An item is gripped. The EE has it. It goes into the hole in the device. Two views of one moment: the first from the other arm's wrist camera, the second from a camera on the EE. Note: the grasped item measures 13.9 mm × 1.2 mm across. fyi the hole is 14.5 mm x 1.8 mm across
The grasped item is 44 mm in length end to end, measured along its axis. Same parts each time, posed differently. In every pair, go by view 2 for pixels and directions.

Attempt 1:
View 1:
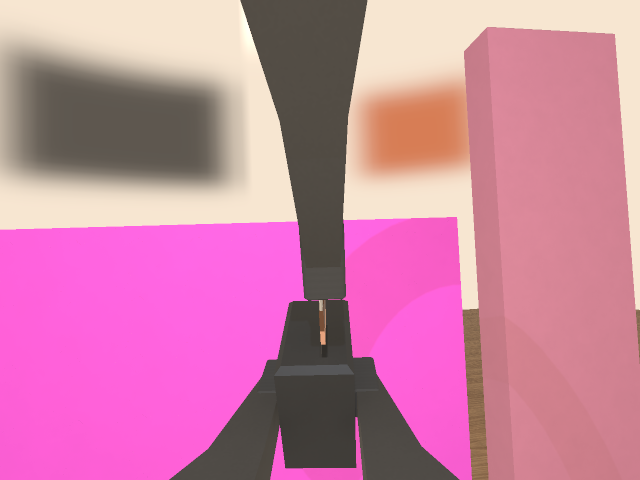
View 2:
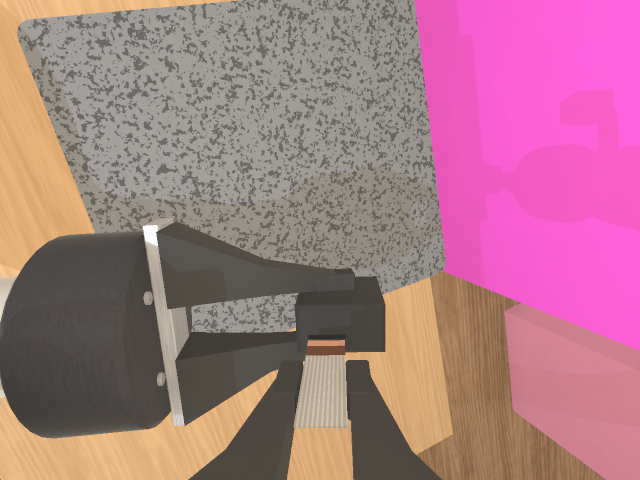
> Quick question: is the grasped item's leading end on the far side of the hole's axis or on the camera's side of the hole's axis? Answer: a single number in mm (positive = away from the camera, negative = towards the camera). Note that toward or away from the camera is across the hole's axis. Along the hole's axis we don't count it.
0
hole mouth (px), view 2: (326, 337)
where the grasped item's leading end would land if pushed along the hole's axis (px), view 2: (326, 337)

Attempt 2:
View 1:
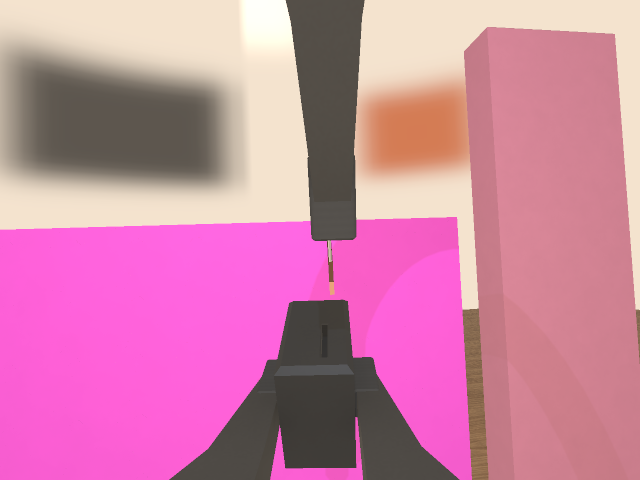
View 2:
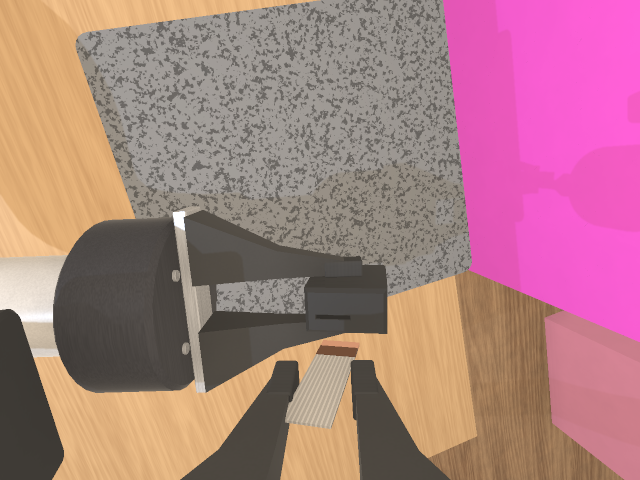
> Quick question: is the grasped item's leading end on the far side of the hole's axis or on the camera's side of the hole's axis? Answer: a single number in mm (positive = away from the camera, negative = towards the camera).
+1
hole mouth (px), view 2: (332, 317)
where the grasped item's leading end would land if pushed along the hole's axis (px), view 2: (344, 323)

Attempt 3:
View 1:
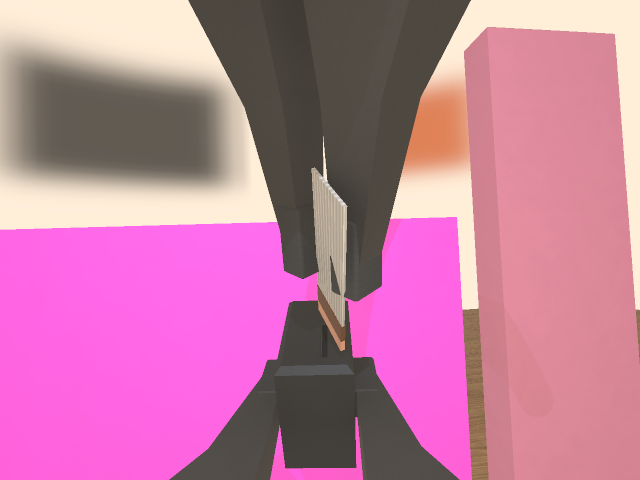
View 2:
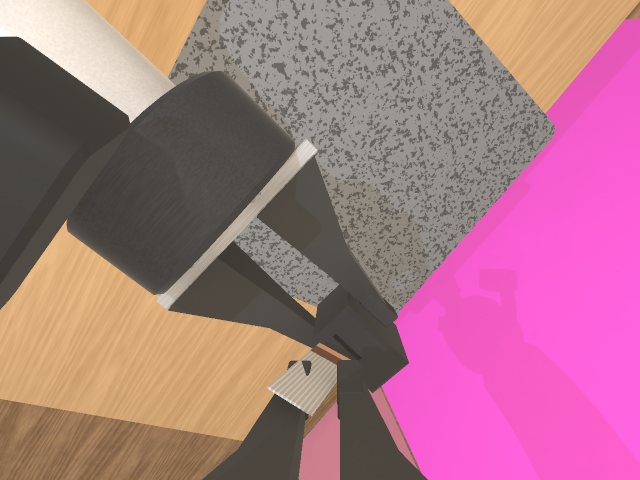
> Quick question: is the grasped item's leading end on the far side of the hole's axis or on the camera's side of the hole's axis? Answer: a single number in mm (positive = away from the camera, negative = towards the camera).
-2
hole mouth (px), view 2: (347, 347)
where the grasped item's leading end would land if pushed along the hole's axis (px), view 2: (335, 343)

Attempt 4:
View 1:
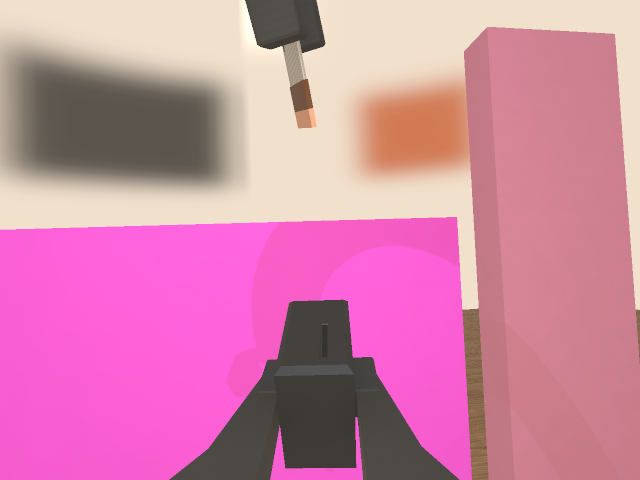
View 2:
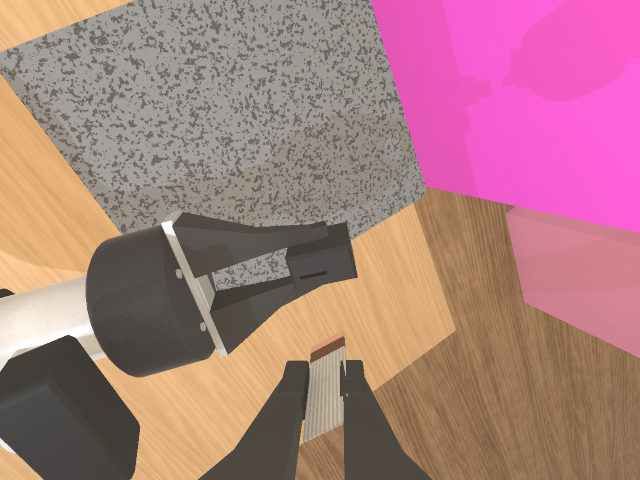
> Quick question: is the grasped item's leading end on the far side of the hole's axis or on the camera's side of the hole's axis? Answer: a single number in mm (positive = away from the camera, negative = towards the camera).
-4
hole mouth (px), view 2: (313, 275)
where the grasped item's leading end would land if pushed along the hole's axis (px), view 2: (326, 269)

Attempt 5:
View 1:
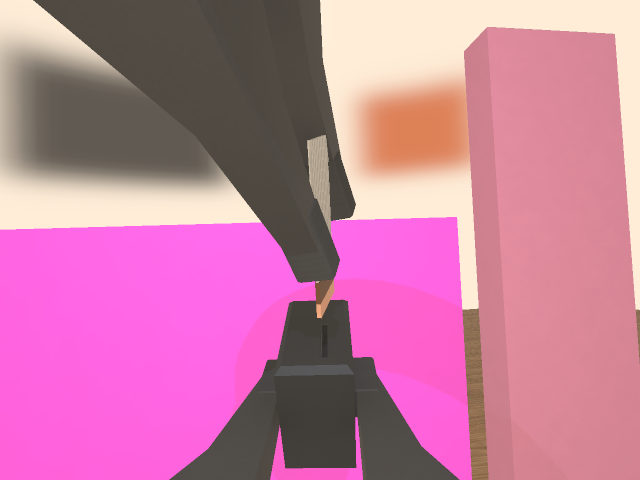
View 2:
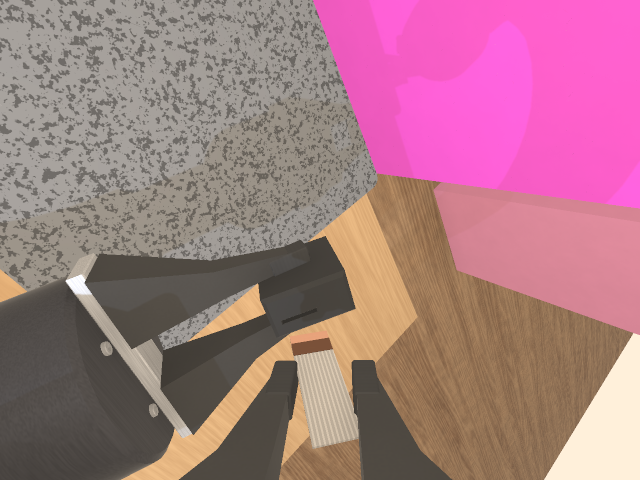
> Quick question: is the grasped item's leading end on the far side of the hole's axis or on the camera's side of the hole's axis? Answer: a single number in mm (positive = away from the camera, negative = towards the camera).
+1
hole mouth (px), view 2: (299, 316)
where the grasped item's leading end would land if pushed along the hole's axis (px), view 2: (303, 317)

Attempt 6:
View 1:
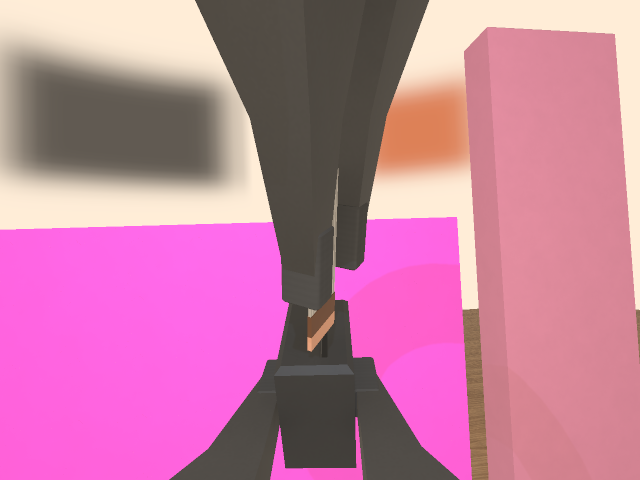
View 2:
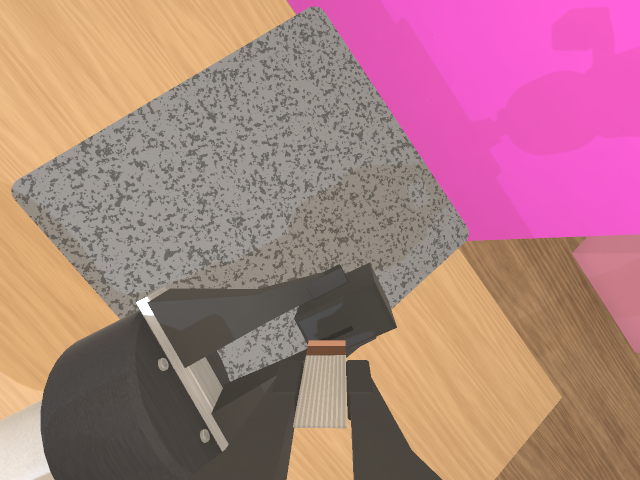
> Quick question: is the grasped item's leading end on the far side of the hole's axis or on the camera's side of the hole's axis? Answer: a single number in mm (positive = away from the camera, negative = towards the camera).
+1
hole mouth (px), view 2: (335, 335)
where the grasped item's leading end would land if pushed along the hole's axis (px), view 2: (327, 337)
